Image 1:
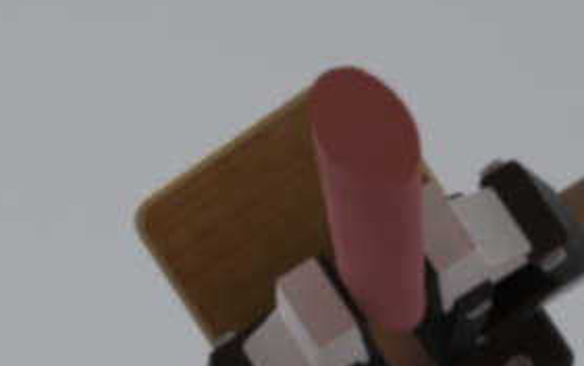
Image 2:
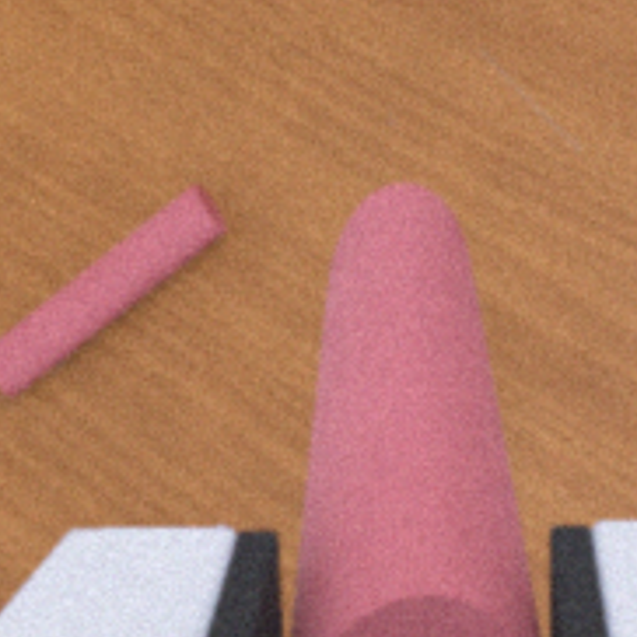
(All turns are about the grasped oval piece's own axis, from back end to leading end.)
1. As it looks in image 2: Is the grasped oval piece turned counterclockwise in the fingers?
No
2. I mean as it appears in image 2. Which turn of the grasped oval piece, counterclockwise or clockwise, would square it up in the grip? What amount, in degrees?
Counterclockwise, 5°
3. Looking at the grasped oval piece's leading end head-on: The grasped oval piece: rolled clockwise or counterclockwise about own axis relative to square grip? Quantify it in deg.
Counterclockwise, 5°
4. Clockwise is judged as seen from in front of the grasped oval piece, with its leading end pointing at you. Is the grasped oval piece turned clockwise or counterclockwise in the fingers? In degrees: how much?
Counterclockwise, 5°
